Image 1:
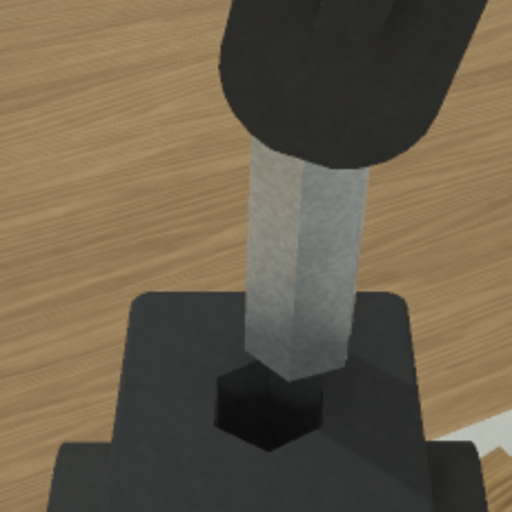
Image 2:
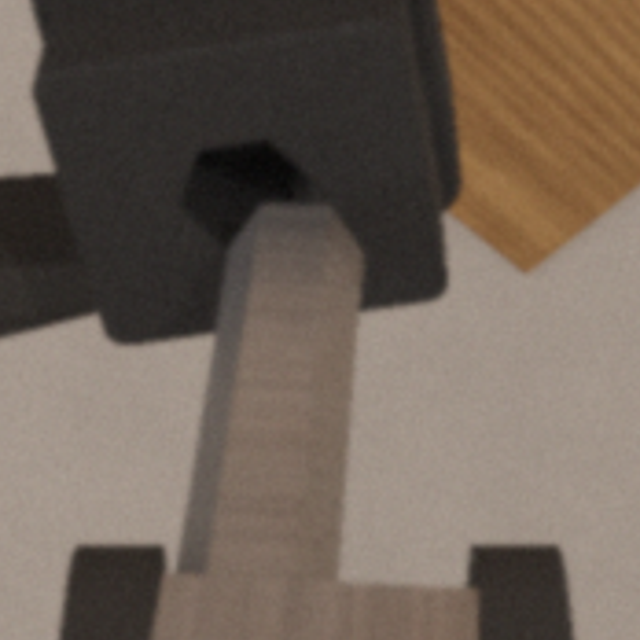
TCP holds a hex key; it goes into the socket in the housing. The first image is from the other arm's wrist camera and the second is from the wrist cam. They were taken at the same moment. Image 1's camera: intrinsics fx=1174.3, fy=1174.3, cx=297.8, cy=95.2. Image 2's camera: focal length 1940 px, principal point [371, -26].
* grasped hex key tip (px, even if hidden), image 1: [298, 340]
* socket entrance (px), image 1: [268, 401]
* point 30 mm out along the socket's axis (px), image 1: [270, 30]
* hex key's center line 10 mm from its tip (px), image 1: [306, 239]
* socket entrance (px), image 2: [246, 194]
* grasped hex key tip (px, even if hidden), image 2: [297, 245]
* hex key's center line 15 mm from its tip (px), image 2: [274, 426]
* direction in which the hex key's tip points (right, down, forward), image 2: [0.05, -0.52, 0.85]
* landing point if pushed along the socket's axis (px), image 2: [297, 215]
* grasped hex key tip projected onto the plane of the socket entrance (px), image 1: [298, 370]
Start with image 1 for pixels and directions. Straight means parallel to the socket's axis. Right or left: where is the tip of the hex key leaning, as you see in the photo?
left
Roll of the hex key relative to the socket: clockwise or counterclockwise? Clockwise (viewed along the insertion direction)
clockwise
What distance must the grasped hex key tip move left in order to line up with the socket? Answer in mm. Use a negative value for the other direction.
2.0
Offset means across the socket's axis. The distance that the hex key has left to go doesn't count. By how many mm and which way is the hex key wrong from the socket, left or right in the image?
2.0 mm right
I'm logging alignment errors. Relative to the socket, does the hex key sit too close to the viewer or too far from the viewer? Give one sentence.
It sits too far from the viewer.
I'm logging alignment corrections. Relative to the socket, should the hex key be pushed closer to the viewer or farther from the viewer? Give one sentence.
It should be pushed closer to the viewer.
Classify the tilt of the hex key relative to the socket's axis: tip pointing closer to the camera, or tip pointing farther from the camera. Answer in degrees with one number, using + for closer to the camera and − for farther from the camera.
-4
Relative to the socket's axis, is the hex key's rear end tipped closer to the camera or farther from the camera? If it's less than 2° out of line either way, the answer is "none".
closer
